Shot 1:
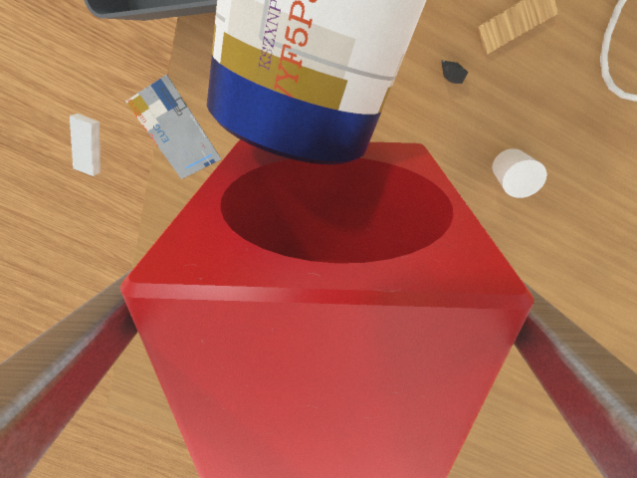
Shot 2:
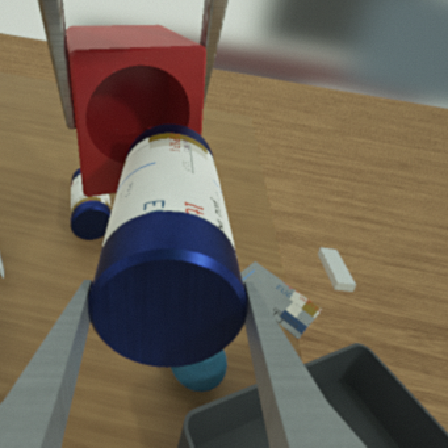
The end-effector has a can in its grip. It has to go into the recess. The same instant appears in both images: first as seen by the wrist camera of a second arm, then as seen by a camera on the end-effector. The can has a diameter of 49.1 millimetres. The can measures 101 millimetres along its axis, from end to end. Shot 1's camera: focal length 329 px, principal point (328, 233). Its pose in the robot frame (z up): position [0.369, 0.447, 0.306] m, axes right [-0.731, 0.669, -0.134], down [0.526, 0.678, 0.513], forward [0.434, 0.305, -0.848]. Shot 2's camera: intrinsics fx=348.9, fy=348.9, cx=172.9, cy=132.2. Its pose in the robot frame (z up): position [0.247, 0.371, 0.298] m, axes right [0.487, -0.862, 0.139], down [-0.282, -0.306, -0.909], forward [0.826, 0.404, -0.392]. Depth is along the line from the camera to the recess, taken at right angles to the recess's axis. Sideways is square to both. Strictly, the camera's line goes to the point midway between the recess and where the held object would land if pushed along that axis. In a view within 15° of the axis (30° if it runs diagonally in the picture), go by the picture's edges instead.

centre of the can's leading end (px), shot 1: (289, 129)
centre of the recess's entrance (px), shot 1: (336, 194)
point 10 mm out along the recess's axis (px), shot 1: (338, 157)
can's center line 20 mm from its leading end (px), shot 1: (307, 60)
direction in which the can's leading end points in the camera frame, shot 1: [-0.30, 0.78, 0.54]
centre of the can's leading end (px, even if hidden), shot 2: (169, 162)
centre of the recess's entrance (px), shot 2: (140, 117)
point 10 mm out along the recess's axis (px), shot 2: (143, 124)
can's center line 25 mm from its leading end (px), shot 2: (169, 185)
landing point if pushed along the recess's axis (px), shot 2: (165, 155)
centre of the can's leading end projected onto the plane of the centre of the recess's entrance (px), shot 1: (290, 158)
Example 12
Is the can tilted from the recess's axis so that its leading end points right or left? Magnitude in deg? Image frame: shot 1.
16° left
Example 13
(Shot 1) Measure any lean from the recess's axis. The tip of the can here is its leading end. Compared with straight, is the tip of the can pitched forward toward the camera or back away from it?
The tip is pitched back away from the camera.
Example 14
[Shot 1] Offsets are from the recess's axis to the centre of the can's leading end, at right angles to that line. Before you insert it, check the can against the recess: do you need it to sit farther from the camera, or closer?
Closer
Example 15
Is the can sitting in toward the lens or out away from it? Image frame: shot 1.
out
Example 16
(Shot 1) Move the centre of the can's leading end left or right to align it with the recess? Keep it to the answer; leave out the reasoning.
right
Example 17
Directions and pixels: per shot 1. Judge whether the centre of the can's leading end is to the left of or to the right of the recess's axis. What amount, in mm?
13 mm left
